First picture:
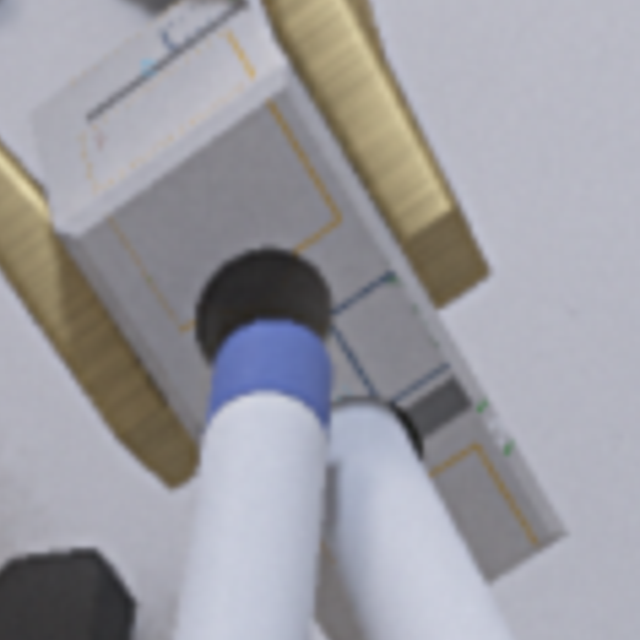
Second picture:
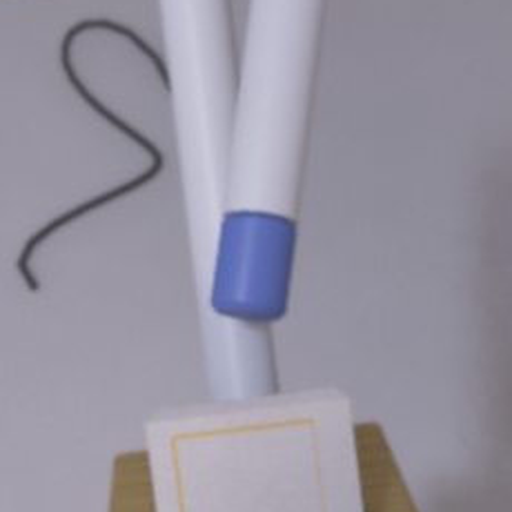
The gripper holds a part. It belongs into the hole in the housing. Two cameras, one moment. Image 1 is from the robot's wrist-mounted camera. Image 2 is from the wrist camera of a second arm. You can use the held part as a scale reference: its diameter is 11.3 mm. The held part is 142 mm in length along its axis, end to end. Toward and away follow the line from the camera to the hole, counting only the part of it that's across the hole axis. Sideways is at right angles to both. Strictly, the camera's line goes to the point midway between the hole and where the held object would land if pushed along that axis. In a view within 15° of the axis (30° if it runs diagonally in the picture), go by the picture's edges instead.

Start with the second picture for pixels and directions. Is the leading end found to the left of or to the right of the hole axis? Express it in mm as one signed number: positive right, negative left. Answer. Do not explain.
1.3
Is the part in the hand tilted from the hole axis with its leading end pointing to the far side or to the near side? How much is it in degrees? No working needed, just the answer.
5° to the near side
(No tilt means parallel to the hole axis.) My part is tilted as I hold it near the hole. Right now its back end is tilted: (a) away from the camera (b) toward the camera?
a
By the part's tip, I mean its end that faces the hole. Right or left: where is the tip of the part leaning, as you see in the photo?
left
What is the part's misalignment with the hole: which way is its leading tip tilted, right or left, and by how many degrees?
Left, 15 degrees
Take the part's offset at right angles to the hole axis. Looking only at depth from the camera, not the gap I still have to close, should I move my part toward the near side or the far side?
Toward the near side.
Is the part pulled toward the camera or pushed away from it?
pushed
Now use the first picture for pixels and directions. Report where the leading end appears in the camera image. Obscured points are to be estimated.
(273, 372)
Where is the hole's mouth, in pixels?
(264, 319)
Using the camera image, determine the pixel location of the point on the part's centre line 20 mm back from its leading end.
(260, 483)
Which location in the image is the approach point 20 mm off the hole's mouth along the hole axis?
(290, 379)
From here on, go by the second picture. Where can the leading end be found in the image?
(247, 315)
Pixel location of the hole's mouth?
(248, 398)
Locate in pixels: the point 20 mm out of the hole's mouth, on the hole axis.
(231, 261)
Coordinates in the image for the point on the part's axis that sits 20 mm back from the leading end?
(265, 182)
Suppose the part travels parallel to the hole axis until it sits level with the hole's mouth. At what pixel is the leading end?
(257, 397)
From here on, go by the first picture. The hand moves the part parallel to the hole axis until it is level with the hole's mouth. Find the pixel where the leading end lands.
(258, 336)
